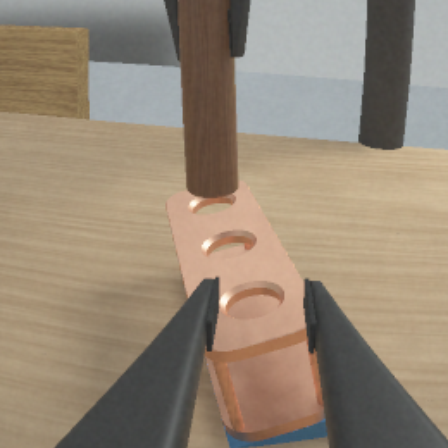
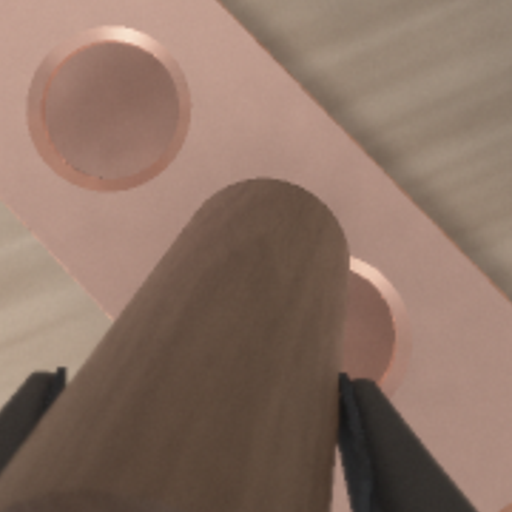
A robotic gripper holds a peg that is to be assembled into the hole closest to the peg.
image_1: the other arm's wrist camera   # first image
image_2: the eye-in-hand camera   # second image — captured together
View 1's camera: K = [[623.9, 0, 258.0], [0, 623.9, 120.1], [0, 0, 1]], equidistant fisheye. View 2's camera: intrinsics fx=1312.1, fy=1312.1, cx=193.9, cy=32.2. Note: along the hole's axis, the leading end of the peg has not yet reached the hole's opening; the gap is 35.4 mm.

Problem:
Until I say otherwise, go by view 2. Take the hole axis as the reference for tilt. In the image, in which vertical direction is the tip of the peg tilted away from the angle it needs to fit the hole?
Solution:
Up

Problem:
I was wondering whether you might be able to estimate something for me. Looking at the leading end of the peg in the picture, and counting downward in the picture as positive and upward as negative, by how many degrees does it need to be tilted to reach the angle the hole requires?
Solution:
+9°

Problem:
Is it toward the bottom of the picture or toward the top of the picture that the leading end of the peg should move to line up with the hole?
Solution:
down

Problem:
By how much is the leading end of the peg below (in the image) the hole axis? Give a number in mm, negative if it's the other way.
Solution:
-14

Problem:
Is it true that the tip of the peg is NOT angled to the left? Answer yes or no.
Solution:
yes

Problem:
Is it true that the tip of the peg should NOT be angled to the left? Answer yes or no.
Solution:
no

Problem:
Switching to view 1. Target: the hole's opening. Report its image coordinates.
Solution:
(228, 244)

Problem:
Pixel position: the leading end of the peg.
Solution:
(212, 190)

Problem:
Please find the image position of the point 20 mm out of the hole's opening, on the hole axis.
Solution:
(220, 205)

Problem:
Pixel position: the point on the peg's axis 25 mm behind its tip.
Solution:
(210, 131)

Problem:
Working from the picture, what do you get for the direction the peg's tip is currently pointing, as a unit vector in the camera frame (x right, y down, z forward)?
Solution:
[0.02, 0.97, 0.22]

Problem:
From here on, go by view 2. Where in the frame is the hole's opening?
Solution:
(326, 338)

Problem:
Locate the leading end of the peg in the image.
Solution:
(265, 260)

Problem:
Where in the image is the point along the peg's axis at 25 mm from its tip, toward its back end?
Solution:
(246, 310)

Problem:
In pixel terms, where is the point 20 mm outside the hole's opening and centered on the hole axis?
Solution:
(333, 355)

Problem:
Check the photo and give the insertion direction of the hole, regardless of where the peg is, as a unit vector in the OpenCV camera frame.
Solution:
[0.05, 0.12, 0.99]

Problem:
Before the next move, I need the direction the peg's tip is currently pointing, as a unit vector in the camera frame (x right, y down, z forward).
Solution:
[0.14, -0.05, 0.99]

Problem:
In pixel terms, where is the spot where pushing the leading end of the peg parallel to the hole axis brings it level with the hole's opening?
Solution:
(264, 247)

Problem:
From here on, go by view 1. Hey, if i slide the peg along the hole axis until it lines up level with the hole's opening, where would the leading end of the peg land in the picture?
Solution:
(229, 262)

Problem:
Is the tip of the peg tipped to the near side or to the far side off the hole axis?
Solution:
near side

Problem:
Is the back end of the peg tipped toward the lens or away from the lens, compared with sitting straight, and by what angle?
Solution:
Away from the lens, 4°
